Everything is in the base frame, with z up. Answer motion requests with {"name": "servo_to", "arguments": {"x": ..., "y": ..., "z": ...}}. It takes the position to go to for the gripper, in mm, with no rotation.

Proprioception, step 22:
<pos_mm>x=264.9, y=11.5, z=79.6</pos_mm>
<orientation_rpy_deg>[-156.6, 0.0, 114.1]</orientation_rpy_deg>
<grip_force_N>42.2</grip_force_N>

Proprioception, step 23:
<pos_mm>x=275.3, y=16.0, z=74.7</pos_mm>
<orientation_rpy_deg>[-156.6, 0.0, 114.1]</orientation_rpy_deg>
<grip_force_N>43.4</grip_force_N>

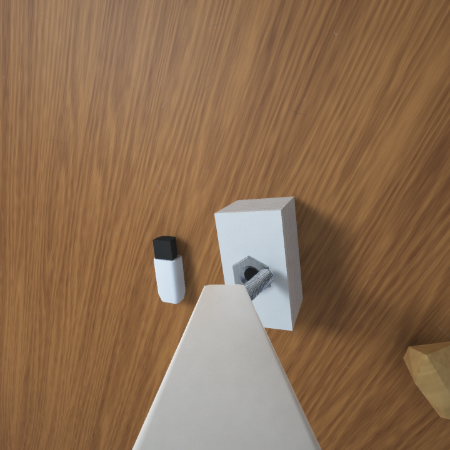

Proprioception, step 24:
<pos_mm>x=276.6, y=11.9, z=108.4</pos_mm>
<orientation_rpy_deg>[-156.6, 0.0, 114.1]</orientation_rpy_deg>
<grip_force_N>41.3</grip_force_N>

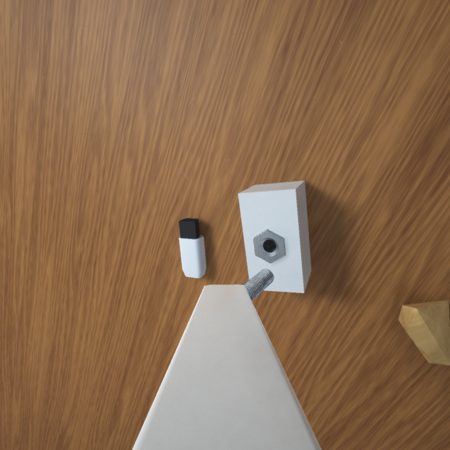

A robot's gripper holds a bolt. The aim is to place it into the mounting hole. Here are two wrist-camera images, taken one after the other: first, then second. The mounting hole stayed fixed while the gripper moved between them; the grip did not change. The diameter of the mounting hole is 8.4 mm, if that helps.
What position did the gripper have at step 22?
x=264.9, y=11.5, z=79.6

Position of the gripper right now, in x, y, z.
x=276.6, y=11.9, z=108.4

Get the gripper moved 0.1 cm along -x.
{"name": "servo_to", "arguments": {"x": 275.6, "y": 11.9, "z": 108.4}}
